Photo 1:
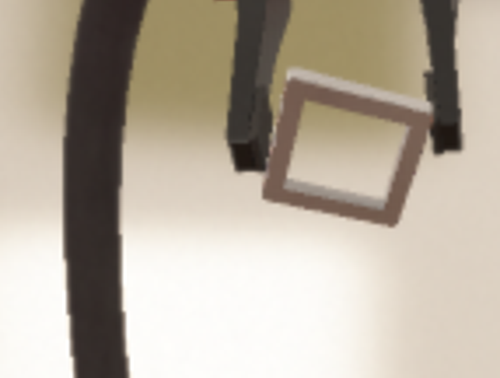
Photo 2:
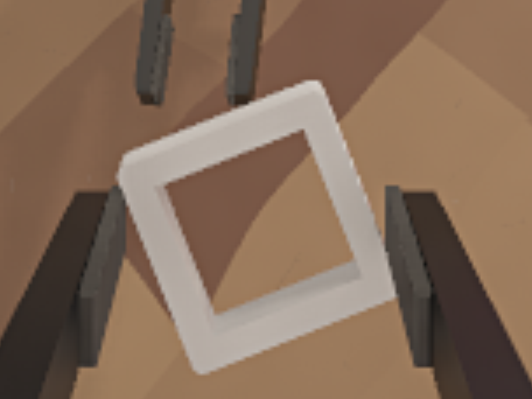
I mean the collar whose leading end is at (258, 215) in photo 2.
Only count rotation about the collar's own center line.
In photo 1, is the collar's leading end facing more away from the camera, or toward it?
Toward
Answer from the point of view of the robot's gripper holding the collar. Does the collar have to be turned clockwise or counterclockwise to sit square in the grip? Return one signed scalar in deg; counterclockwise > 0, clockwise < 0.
-22
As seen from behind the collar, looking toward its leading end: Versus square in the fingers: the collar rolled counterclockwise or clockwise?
Counterclockwise
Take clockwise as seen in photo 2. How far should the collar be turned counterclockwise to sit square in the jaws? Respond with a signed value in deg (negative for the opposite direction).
-22
